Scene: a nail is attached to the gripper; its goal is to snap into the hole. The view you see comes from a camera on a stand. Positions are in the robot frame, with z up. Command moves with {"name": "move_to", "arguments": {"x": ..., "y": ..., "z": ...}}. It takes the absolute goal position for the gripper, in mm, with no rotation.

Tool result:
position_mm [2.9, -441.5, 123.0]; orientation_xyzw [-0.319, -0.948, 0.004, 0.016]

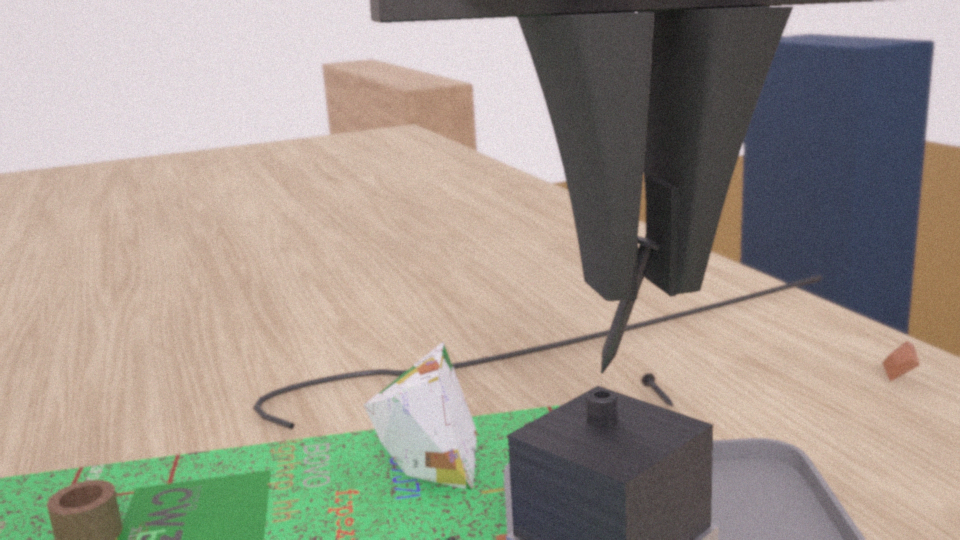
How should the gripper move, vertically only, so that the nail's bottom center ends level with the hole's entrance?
{"name": "move_to", "arguments": {"x": 2.9, "y": -441.5, "z": 117.2}}
